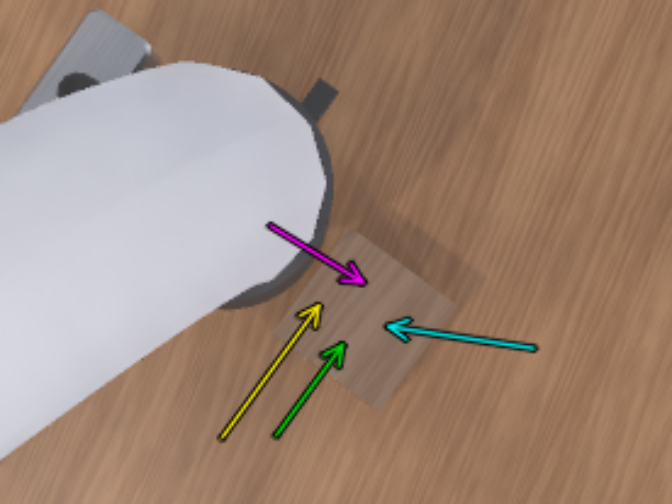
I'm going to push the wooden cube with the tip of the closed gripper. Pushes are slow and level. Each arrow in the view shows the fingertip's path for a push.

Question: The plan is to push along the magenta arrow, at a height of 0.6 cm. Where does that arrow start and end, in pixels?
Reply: From (270, 225) to (362, 282)

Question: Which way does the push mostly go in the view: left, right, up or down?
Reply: right

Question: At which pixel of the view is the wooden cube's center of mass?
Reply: (362, 320)

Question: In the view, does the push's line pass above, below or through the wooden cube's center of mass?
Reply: Above it

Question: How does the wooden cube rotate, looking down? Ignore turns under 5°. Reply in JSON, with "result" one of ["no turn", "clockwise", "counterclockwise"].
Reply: {"result": "clockwise"}
